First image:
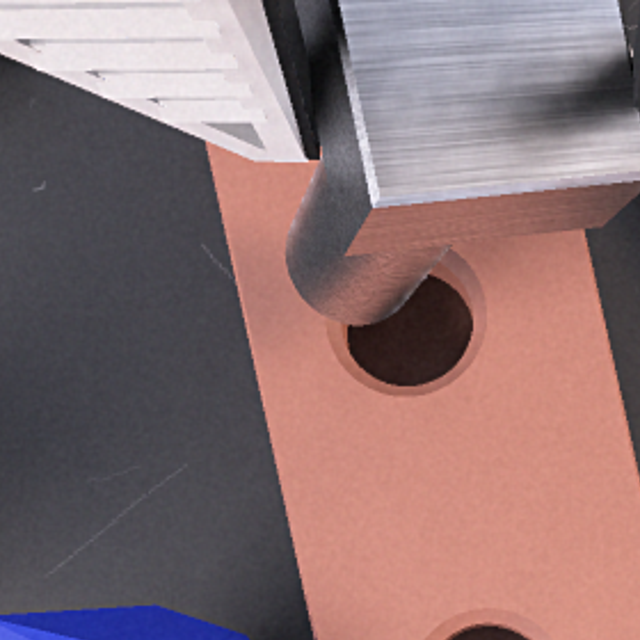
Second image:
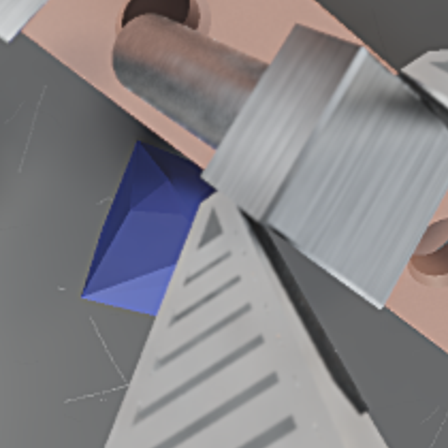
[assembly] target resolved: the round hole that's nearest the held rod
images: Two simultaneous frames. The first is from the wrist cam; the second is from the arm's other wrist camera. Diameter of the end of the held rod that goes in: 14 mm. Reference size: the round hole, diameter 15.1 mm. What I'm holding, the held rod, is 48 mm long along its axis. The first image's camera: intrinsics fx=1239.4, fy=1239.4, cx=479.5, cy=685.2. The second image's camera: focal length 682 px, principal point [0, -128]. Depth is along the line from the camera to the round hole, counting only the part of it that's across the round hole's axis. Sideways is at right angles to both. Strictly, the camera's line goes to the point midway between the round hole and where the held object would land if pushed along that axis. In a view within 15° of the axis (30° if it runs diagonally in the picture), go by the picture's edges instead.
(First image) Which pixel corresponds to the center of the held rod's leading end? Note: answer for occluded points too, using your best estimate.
[348, 264]
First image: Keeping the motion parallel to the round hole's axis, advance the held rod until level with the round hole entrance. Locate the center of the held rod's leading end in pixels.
[356, 289]
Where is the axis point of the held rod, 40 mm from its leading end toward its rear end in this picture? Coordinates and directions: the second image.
[316, 148]
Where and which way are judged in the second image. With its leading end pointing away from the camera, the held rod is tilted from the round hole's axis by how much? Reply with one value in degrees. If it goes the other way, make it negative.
+2
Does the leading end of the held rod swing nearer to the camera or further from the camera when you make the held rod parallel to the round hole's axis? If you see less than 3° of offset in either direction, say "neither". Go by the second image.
neither
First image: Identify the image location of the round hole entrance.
[406, 316]
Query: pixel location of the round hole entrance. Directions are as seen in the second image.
[163, 23]
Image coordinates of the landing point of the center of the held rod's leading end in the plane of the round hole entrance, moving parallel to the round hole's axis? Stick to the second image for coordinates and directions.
[130, 29]
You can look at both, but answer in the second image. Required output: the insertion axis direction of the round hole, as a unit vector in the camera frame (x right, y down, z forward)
[-0.07, -0.25, 0.97]
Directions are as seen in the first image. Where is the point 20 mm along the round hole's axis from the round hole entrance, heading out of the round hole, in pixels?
[389, 251]
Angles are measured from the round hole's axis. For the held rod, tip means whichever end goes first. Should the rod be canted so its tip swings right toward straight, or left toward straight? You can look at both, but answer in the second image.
Right
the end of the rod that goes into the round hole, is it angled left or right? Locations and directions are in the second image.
left
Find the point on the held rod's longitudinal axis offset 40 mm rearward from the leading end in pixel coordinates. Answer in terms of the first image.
[455, 90]
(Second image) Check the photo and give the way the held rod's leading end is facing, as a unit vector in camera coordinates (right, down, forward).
[-0.33, -0.05, 0.94]
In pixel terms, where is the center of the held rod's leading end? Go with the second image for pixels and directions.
[141, 50]
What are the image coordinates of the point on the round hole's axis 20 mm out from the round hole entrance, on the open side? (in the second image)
[201, 82]
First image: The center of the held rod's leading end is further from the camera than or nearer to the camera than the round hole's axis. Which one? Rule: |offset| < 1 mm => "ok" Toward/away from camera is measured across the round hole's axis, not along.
further
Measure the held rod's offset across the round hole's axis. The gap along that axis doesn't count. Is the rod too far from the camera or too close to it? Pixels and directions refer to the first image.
Too far from the camera, by 4.5 mm.
